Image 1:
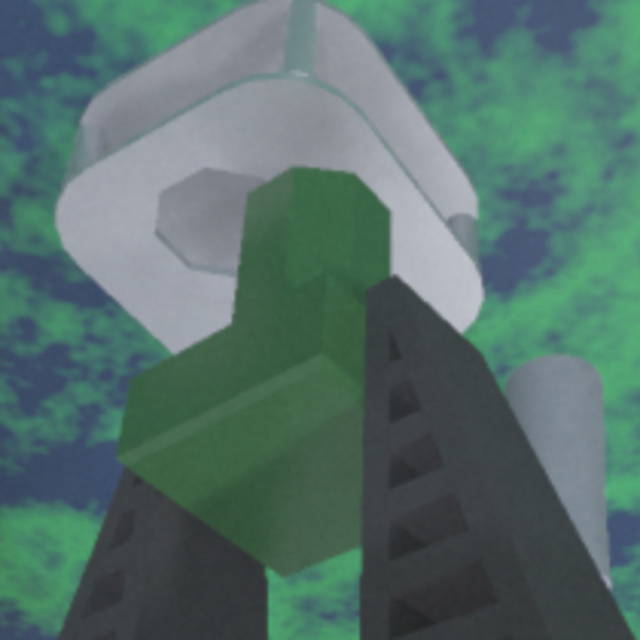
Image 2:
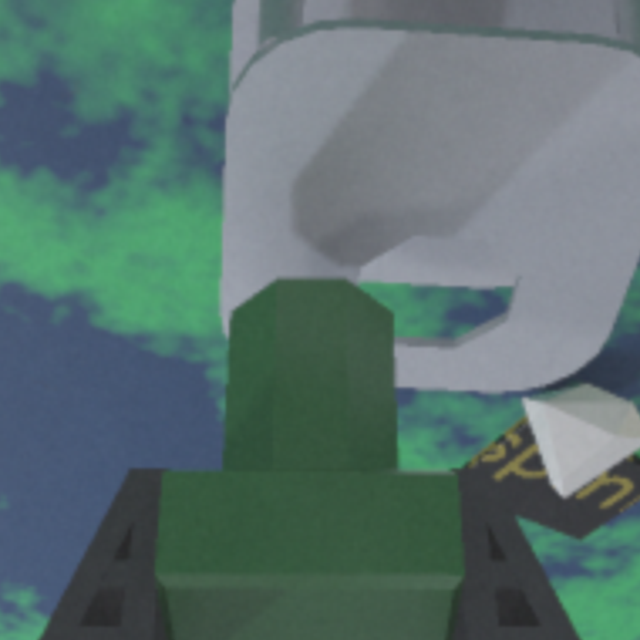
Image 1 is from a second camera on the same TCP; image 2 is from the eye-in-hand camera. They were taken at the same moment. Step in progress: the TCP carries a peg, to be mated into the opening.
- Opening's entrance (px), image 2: [435, 295]
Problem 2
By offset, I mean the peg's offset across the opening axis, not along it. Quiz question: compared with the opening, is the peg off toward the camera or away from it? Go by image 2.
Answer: Toward it
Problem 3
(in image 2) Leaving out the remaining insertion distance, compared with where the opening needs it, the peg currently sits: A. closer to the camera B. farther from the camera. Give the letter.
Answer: A
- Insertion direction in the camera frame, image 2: [0.01, -0.83, 0.55]
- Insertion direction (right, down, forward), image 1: [0.04, -0.74, 0.67]
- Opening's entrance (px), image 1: [224, 225]
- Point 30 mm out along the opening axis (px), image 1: [204, 376]
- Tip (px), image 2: [311, 334]
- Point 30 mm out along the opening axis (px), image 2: [447, 487]
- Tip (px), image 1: [315, 225]
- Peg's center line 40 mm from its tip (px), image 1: [301, 452]
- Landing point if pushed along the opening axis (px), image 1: [318, 184]
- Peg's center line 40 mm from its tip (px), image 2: [309, 618]
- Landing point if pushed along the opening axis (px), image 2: [312, 282]
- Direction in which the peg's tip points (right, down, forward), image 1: [0.04, -0.74, 0.67]
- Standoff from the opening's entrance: 8.7 mm
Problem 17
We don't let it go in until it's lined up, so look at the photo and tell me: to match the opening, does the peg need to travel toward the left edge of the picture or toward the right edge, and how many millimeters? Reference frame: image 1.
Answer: Toward the left edge, 12.9 mm
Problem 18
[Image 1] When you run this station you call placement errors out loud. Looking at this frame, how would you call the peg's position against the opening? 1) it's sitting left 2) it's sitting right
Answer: 2
